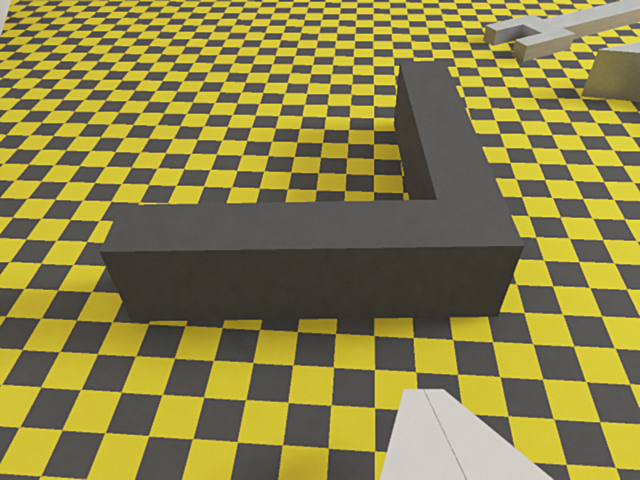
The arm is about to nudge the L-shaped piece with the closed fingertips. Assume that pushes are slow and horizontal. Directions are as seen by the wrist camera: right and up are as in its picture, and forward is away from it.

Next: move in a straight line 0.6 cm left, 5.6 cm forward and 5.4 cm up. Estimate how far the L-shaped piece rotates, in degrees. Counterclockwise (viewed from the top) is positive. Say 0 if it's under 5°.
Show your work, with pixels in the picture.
The push goes from [422, 400] to [370, 193].
In the picture, it goes mostly up.
The center of mass is at [376, 205].
The push's line passes through the center of mass.
Pushing up, through the center of mass, slides it with almost no turn.
Answer: 0

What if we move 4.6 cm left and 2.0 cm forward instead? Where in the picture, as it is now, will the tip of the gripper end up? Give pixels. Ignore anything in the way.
[238, 376]
